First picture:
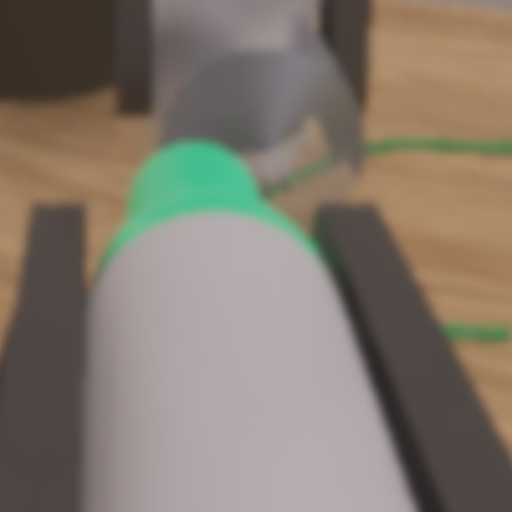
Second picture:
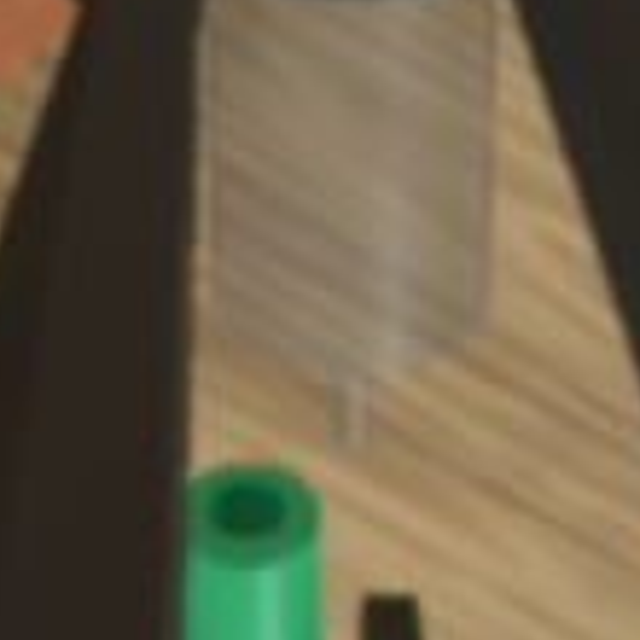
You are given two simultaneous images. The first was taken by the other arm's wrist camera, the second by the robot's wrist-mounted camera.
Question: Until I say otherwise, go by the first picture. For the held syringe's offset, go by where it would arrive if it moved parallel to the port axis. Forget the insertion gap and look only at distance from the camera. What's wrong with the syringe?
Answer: Too far from the camera.
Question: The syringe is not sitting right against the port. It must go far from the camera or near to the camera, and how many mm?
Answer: Near to the camera, by 2.5 mm.
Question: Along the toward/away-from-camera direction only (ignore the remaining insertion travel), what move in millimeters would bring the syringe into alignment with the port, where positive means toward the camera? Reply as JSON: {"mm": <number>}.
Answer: {"mm": 2.5}
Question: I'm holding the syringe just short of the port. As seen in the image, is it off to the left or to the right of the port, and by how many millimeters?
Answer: To the right, 8.4 mm
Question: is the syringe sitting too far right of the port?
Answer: yes
